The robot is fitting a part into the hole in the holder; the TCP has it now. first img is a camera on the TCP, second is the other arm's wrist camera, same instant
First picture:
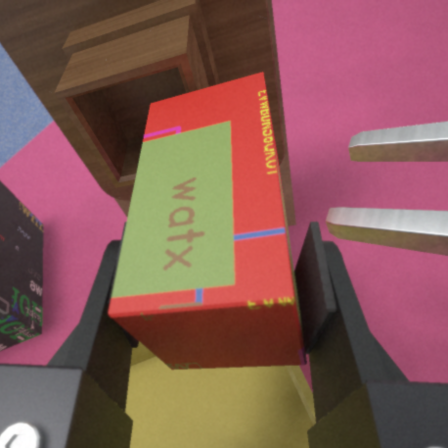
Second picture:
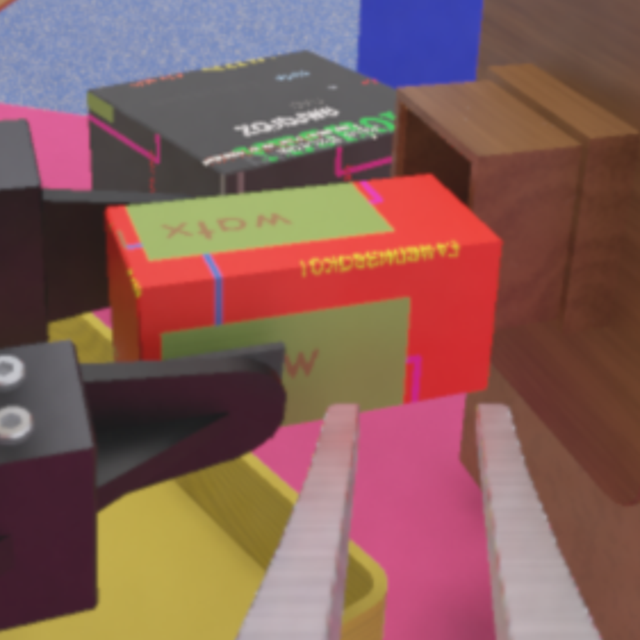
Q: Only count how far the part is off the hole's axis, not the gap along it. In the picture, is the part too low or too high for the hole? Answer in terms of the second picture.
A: It's too low in the picture.

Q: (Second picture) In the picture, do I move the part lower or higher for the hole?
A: Move it higher in the picture.

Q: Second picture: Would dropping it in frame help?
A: No

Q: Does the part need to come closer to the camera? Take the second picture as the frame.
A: No.

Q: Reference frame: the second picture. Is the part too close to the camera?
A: Yes.

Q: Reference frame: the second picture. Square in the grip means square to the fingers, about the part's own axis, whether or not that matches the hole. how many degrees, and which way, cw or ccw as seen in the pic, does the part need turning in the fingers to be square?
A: 14° cw

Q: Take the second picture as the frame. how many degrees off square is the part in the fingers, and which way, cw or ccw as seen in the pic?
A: 14° ccw

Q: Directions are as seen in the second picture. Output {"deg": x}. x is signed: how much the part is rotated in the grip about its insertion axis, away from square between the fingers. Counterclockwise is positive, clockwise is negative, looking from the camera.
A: {"deg": 14}
